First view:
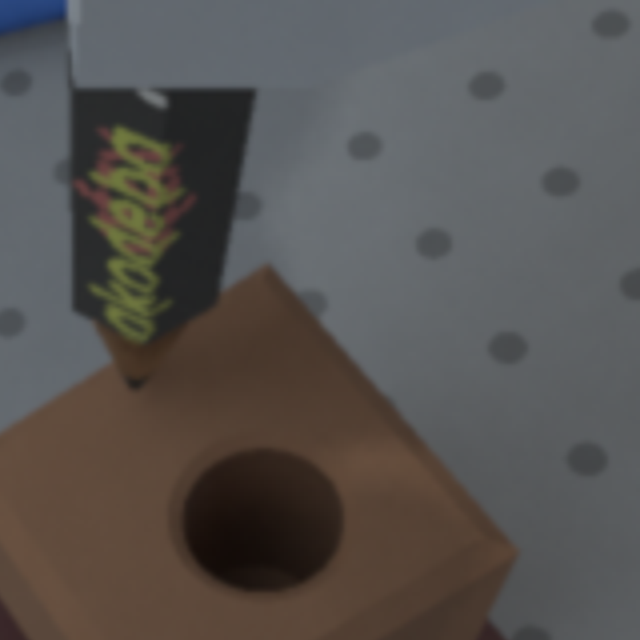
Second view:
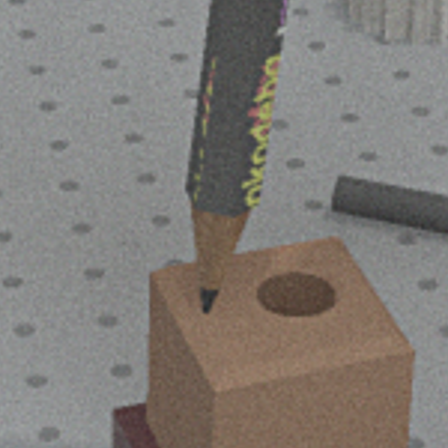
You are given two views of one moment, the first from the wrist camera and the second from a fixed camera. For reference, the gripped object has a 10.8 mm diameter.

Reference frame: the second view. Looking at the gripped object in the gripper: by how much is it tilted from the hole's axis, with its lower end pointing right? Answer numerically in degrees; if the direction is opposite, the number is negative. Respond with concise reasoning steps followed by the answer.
Lower end at [206, 312]
30 mm back along its center line: [231, 130]
If it were straight, that would be at [212, 134]
The difference has a component of 18.9 px right
At about 7.17 px/mm, that's 18.9 / 7.17 = 2.6 mm
Its top leans asin(2.6 / 30) = 5° that way, so its lower end points left
So: -5

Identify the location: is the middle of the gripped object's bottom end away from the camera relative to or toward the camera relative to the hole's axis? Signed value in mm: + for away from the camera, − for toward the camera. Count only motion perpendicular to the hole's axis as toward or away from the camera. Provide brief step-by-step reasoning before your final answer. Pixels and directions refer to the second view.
The second view: lower end at [206, 312], hole at [296, 289]
The first view: lower end at [135, 384], hole at [262, 514]
Let g be the gap along the axis, d the offset away from the second view's camera, and s the offset to the right in the second view
s ≈ -13.0 mm
In the second view it looks -3.7 mm out along the axis: 0.82 g + 0.57 d + 0.01 s = -3.7
In the first view it looks -10.3 mm across the axis (right is positive): 0.95 d + 0.32 s = -10.3
Solving: g = 0.1 mm, d = -6.5 mm
So: -6.5

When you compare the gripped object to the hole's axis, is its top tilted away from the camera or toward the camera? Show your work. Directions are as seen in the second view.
Lower end at [206, 312]
30 mm back along its center line: [231, 130]
If it were straight, that would be at [212, 134]
The difference has a component of 6.0 px away from the camera
At about 3.79 px/mm, that's 6.0 / 3.79 = 1.6 mm
Its top leans asin(1.6 / 30) = 3° that way, so its lower end points toward the camera
So: away

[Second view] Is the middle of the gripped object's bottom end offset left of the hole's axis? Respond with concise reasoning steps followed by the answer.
Lower end at [206, 312], hole at [296, 289]
Gap along the axis ≈ 0.2 mm
Pushed straight in, it lands at [206, 313]
Its miss has a component of 89.3 px left
Scale that way ≈ 6.88 px/mm
Offset = 89.3 / 6.88 = 13.0 mm
So: yes

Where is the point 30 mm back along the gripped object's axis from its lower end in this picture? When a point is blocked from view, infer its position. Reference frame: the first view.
[150, 185]

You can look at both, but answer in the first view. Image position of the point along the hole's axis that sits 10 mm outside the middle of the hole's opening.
[267, 458]

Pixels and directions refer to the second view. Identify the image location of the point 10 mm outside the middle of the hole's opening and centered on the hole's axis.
[299, 232]

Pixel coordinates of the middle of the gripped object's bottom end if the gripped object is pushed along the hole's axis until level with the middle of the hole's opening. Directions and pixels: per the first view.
[135, 385]

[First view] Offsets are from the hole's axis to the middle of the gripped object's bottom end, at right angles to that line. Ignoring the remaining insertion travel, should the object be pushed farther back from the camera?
No.

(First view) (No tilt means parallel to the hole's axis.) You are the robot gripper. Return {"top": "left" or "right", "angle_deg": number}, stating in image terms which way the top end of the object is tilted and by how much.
{"top": "right", "angle_deg": 4}

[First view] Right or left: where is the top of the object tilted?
right
